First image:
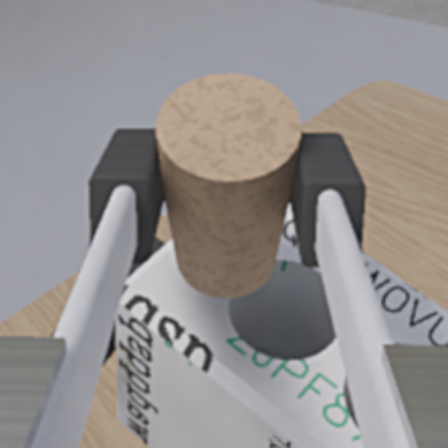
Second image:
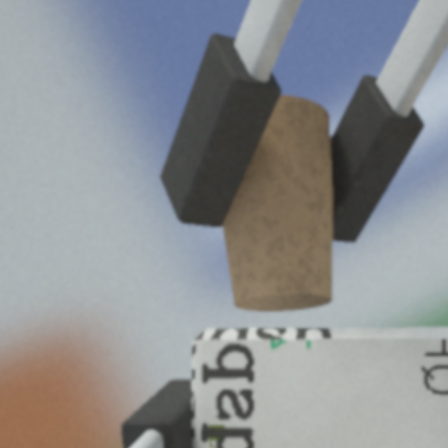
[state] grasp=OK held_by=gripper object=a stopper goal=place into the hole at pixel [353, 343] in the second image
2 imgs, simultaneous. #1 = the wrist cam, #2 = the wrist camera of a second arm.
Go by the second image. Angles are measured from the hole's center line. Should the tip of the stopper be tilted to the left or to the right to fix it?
The tip should be tilted to the left.

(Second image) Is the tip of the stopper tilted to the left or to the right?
The tip is tilted to the right.

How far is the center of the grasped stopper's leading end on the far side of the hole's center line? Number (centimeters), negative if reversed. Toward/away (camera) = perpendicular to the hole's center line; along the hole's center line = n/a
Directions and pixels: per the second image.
-0.16

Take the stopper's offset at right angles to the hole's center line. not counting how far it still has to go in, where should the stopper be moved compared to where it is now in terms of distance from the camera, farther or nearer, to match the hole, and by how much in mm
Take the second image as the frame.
farther, 1.6 mm

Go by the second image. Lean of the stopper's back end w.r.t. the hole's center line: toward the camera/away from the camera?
toward
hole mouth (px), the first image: [285, 308]
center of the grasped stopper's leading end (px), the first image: [225, 255]
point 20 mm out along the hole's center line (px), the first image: [302, 246]
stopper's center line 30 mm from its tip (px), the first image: [228, 145]
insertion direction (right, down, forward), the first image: [-0.09, 0.60, 0.80]
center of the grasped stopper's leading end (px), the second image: [283, 303]
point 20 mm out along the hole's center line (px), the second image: [353, 239]
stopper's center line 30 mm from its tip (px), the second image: [272, 144]
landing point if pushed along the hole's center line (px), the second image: [283, 341]
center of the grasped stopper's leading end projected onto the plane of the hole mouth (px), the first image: [222, 277]

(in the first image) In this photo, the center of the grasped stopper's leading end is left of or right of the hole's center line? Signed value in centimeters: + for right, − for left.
-1.29

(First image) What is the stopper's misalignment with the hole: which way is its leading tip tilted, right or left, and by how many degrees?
Right, 4.5 degrees
